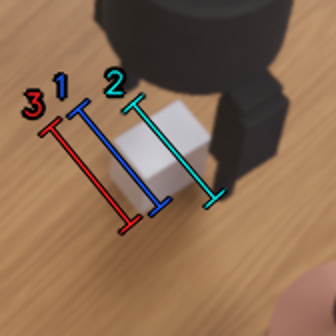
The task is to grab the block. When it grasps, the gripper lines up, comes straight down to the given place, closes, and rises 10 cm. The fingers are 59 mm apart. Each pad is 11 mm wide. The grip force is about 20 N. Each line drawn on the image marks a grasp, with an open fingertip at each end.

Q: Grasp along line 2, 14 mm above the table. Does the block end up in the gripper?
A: Yes
